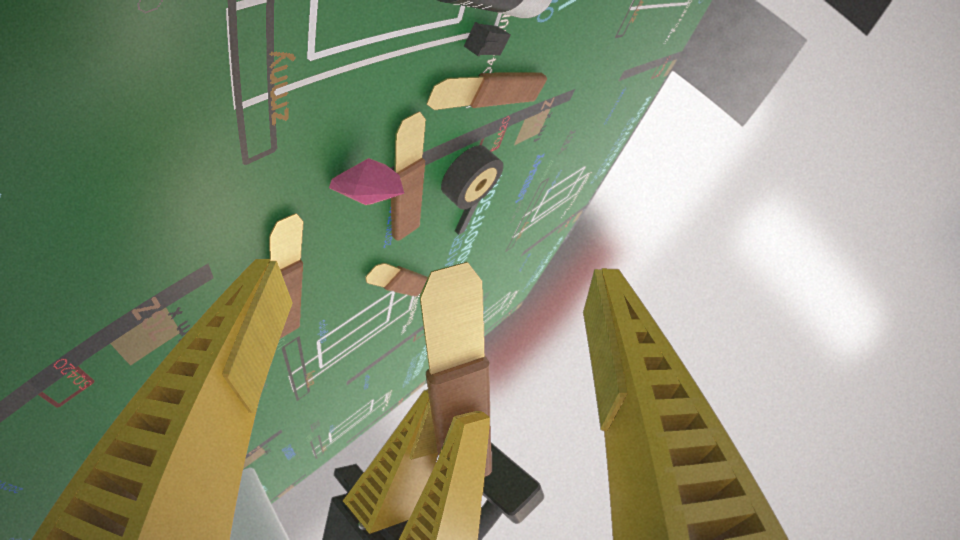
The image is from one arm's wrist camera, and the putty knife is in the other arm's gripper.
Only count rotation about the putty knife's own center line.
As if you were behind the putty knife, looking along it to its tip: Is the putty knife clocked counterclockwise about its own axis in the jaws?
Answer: yes

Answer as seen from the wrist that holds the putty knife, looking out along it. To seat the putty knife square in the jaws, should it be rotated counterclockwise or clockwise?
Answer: clockwise

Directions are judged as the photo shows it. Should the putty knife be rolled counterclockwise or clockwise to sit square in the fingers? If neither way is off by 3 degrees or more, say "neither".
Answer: counterclockwise

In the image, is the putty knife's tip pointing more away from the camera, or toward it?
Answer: toward
